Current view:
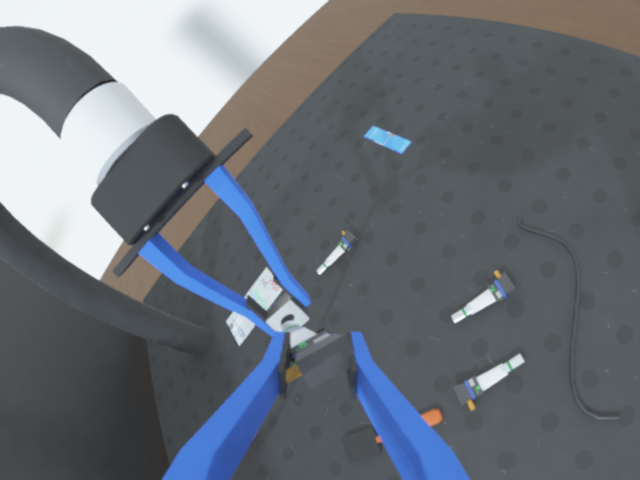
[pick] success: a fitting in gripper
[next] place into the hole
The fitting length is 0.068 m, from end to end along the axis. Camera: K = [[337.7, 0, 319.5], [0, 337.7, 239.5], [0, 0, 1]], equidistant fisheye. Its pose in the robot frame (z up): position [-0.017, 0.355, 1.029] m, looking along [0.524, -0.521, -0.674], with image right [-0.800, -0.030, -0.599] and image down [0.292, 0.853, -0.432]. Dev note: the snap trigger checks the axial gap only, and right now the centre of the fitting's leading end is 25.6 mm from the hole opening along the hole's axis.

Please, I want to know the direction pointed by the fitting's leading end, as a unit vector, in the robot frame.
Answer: [0.76, -0.44, -0.48]
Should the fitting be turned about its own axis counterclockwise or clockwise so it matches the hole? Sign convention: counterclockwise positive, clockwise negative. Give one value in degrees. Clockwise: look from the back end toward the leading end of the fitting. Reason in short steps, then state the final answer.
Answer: Across its leading end, its midline runs from (280, 329) to (294, 322)
Matched to the hole, that would run from (281, 332) to (292, 320)
So it's rolled about 19° clockwise
=> 19
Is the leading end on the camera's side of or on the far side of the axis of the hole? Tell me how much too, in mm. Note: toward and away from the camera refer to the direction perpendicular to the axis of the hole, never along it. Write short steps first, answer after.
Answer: Leading end at (287, 326), hole at (287, 320)
Gap along the axis ≈ 25.6 mm
Pushed straight in, it lands at (288, 309)
Its miss has a component of 11.2 px towards the camera
Scale that way ≈ 1.47 px/mm
Offset = 11.2 / 1.47 = 7.6 mm
=> camera's side, 7.6 mm
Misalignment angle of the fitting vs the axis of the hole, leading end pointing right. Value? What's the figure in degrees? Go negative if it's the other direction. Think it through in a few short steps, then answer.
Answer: Leading end at (287, 326)
50 mm back along its center line: (313, 349)
If it were straight, that would be at (284, 375)
The difference has a component of 27.2 px right
At about 2.43 px/mm, that's 27.2 / 2.43 = 11.2 mm
Its back end leans asin(11.2 / 50) = 13° that way, so its leading end points left
=> -13
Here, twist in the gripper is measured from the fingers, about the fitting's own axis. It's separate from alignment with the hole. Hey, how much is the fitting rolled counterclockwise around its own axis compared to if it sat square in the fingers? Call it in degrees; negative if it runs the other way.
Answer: 26
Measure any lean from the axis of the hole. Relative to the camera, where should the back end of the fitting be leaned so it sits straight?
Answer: Away from the camera
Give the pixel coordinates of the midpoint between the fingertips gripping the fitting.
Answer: (317, 345)
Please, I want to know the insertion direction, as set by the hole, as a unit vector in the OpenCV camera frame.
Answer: [-0.07, -0.17, 0.98]
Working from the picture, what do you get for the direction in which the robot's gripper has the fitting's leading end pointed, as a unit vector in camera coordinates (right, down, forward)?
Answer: [-0.30, 0.05, 0.95]
